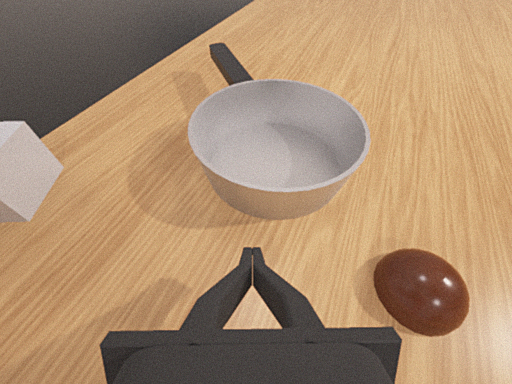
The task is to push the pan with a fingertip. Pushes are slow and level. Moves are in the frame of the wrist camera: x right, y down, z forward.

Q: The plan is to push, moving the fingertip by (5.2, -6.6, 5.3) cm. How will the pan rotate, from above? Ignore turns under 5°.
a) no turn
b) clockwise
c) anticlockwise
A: c

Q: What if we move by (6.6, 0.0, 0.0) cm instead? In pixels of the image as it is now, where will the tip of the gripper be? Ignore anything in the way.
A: (364, 257)

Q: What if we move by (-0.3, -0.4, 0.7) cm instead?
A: (247, 248)
